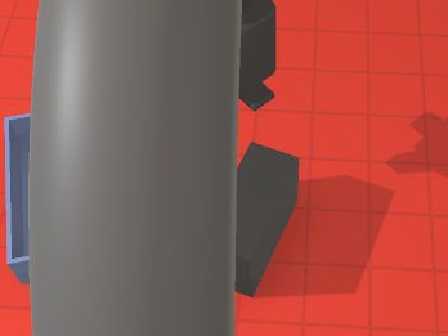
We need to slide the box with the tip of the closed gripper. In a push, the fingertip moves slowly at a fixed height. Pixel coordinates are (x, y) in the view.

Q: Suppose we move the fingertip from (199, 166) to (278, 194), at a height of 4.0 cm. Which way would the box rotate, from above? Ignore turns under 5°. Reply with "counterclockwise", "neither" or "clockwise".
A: clockwise
